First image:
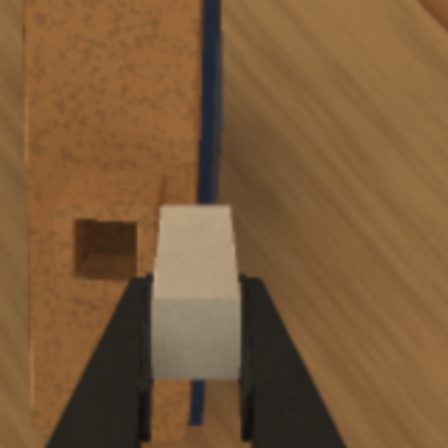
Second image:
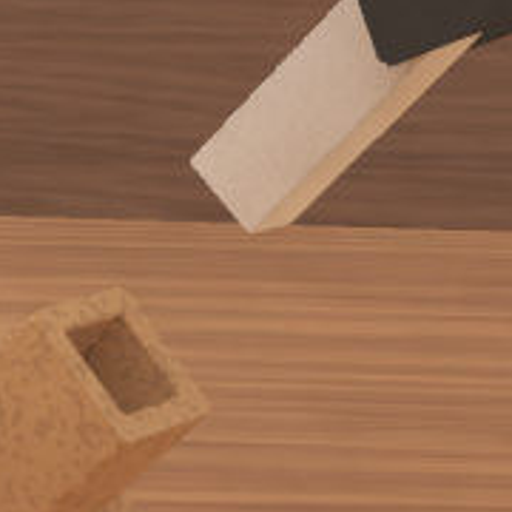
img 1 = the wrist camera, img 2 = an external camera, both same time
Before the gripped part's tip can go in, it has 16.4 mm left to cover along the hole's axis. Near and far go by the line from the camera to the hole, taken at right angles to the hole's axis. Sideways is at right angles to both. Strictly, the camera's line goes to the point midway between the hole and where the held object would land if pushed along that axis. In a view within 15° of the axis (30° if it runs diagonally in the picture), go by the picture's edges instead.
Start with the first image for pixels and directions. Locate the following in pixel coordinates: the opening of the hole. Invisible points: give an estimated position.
(105, 251)

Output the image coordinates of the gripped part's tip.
(195, 237)

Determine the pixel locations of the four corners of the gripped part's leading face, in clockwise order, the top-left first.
(161, 205), (230, 205), (229, 270), (162, 270)

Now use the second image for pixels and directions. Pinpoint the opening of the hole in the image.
(124, 362)

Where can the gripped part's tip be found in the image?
(241, 191)

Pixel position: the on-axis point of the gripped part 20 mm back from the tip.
(349, 80)

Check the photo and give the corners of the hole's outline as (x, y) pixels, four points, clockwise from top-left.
(65, 330), (123, 312), (182, 393), (125, 413)

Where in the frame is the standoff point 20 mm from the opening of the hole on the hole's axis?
(228, 261)

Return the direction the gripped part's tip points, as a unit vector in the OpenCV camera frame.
[-0.57, 0.61, 0.55]

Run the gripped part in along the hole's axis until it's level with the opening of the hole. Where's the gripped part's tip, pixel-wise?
(160, 271)

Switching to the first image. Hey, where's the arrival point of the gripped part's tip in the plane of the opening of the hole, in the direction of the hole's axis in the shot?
(202, 207)

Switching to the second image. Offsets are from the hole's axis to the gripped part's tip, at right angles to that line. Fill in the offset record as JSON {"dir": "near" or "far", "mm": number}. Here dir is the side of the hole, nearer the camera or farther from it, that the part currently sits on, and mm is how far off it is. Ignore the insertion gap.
{"dir": "far", "mm": 20.8}

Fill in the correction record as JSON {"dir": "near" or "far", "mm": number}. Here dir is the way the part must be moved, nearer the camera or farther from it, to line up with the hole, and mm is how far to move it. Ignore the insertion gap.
{"dir": "near", "mm": 20.8}

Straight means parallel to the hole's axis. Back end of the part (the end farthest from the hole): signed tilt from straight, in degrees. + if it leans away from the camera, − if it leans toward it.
4°

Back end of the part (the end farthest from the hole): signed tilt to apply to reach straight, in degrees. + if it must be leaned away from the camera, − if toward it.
-4°
